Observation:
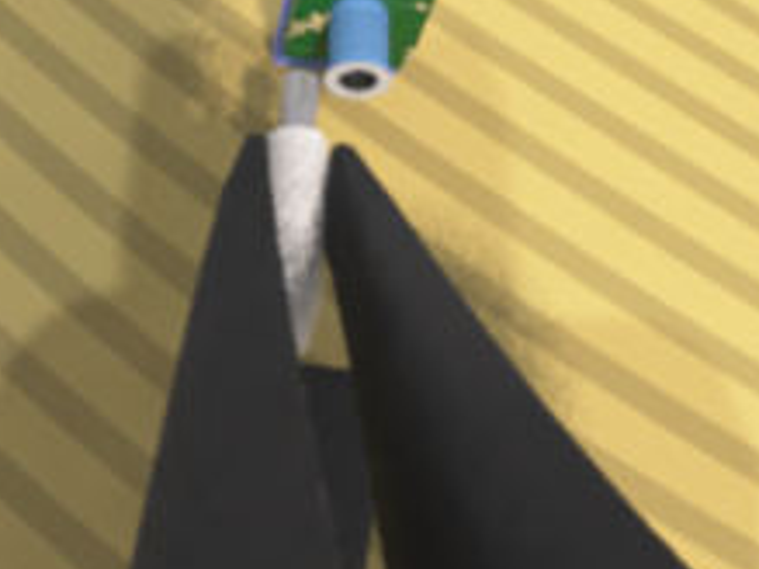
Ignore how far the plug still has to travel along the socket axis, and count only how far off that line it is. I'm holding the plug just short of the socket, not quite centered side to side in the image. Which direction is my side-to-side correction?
Rightward.
